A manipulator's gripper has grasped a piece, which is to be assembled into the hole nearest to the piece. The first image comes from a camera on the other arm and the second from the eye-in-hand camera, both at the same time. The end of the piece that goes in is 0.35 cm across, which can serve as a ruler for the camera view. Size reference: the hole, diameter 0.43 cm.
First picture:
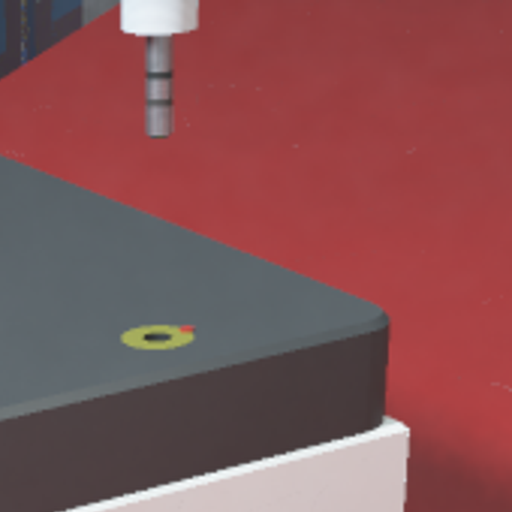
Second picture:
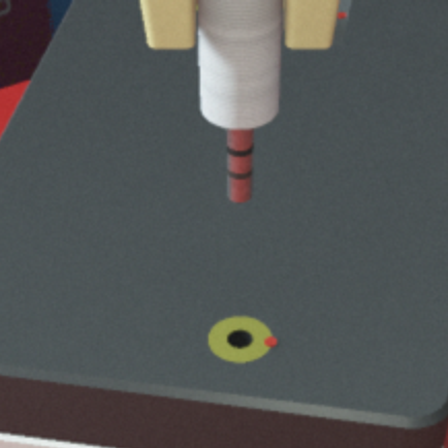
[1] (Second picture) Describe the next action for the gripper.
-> It's lined up and straight, so push it straight in.
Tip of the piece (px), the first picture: (159, 136)
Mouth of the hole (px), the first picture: (157, 337)
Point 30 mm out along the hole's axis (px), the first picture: (158, 118)
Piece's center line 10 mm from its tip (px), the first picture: (159, 59)
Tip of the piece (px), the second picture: (240, 197)
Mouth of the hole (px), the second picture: (240, 339)
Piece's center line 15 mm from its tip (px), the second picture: (240, 99)
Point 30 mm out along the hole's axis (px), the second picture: (239, 182)
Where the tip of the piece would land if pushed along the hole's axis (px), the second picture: (240, 340)
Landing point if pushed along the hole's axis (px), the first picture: (158, 337)
